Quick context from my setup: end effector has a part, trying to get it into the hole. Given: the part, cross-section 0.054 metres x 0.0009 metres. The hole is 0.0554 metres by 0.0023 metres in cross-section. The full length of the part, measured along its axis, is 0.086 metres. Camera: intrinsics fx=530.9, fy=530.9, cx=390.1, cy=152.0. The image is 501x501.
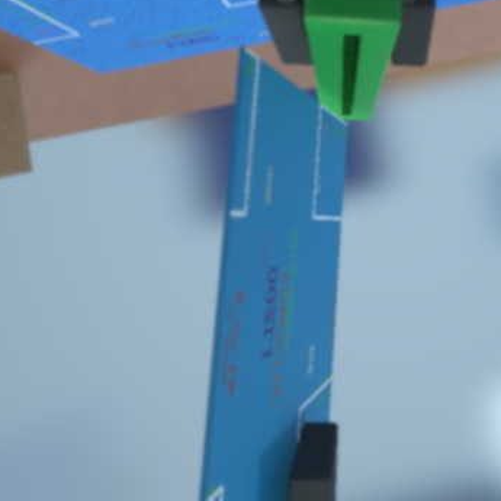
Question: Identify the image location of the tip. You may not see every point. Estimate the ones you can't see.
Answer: (308, 95)
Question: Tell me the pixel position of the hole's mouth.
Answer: (348, 87)
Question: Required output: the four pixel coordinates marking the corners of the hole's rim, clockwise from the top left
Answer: (343, 34), (361, 35), (351, 116), (341, 115)
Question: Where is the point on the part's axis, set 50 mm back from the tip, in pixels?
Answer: (287, 382)
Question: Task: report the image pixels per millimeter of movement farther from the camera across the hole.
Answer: 1.4
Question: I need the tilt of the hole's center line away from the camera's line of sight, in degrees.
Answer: 76 degrees
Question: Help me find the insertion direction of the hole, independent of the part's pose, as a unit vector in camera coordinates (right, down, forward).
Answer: [0.03, -0.99, 0.13]
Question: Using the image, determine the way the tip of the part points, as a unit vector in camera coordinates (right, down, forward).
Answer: [0.05, -0.99, 0.13]
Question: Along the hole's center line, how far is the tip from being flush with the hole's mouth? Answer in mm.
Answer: 1.6 mm
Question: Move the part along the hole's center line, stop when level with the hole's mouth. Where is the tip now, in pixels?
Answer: (308, 86)
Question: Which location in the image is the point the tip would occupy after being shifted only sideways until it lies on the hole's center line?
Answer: (348, 95)
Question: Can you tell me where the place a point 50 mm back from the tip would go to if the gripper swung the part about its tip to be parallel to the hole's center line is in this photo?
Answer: (294, 382)
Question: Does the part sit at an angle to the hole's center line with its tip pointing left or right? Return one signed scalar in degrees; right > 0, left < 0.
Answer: +1
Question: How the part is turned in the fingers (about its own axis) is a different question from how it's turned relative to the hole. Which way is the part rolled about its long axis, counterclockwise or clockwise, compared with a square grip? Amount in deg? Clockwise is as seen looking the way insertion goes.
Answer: counterclockwise, 12 degrees
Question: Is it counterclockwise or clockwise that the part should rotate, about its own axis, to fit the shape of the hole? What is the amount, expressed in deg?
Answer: clockwise, 15 degrees
